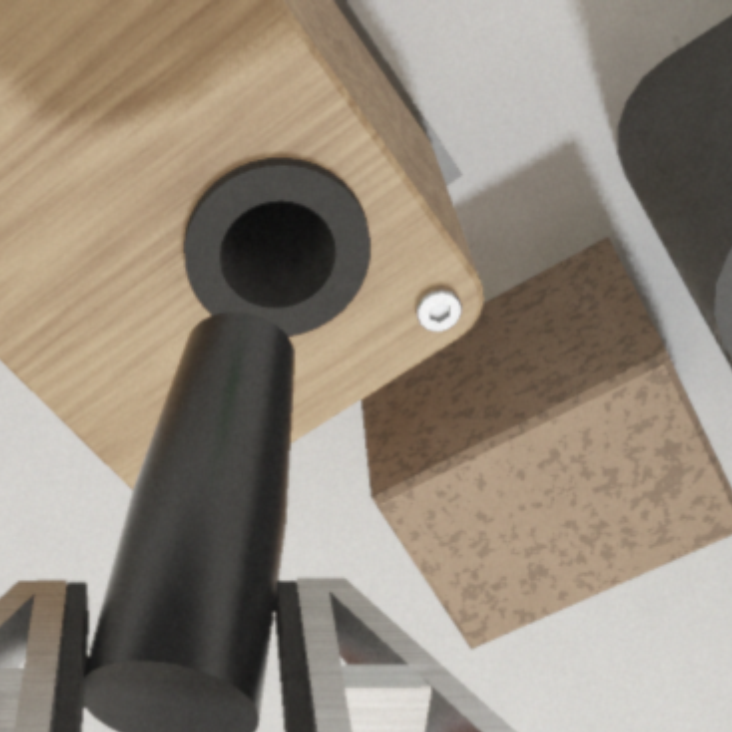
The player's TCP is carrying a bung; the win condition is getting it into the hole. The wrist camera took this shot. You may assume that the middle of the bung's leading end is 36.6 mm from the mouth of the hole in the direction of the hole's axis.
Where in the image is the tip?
[241, 351]
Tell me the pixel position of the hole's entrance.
[277, 256]
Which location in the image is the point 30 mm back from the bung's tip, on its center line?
[180, 651]
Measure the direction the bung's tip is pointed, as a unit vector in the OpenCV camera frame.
[0.16, -0.84, 0.52]
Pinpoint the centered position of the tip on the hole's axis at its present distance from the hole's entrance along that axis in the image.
[301, 444]
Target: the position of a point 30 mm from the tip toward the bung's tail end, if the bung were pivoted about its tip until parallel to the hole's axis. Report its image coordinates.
[257, 577]
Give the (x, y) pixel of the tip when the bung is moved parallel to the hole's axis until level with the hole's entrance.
[227, 172]
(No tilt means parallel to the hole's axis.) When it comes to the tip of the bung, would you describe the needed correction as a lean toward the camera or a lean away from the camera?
Away
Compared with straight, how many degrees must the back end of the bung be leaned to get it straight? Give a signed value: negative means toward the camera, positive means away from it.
-16°
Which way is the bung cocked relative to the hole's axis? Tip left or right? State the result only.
Right
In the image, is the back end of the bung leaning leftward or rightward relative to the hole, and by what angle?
Leftward, 12°
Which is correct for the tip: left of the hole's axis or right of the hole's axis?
Left
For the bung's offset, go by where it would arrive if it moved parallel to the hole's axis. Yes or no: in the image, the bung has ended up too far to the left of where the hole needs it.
Yes
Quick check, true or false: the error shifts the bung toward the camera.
True
